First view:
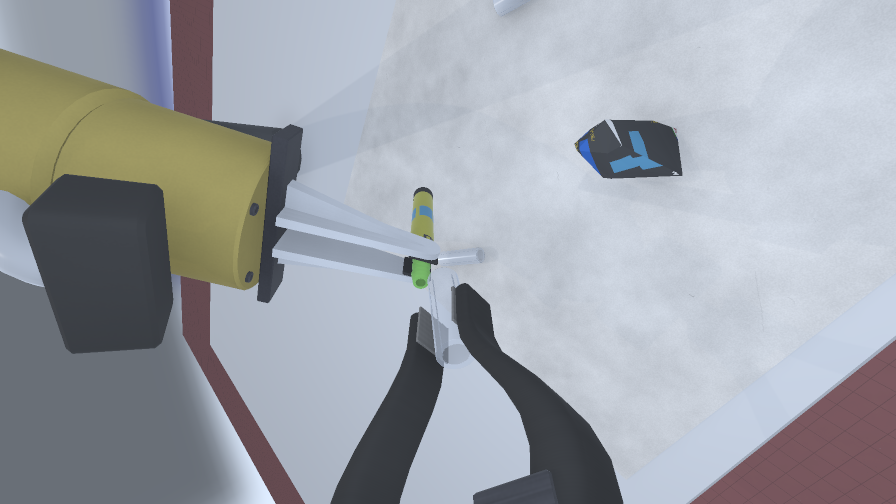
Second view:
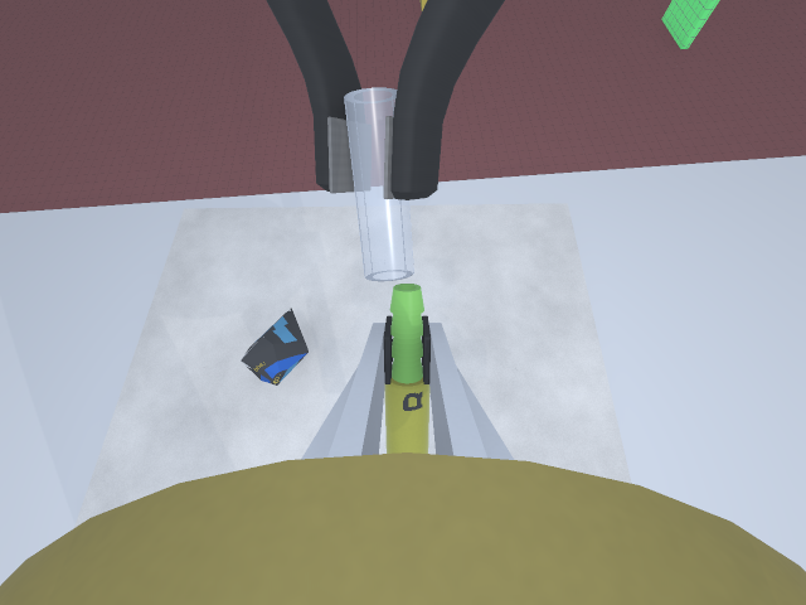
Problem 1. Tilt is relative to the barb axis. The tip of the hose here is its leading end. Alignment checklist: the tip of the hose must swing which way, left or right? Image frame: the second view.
left
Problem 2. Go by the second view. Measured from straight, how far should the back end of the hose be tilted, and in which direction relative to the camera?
3°, toward the camera
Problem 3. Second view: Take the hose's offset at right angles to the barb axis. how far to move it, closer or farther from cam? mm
closer, 9.3 mm
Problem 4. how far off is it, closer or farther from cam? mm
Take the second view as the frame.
farther, 9.3 mm
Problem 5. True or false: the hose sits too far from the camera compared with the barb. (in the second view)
True
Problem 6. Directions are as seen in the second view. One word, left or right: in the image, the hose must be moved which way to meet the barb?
right
